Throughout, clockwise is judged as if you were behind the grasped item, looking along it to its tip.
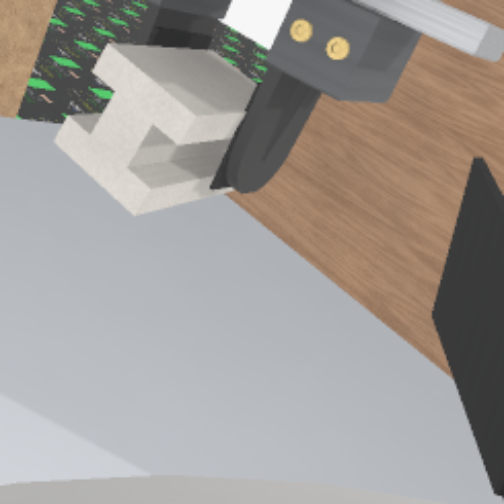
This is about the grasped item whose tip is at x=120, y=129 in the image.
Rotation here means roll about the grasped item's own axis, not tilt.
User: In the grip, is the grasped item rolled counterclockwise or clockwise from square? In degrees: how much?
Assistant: 9° counterclockwise
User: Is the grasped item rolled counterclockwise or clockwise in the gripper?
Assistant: counterclockwise
